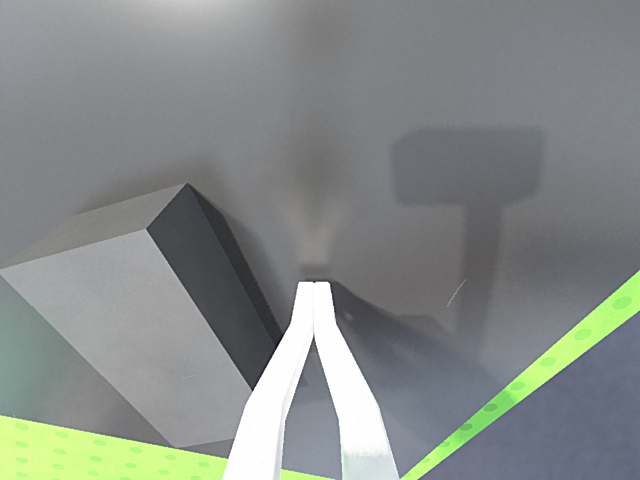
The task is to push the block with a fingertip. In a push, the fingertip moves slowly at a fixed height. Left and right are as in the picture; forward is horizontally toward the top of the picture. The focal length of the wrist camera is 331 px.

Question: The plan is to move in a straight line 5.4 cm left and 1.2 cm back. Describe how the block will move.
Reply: It slides along with almost no turn.
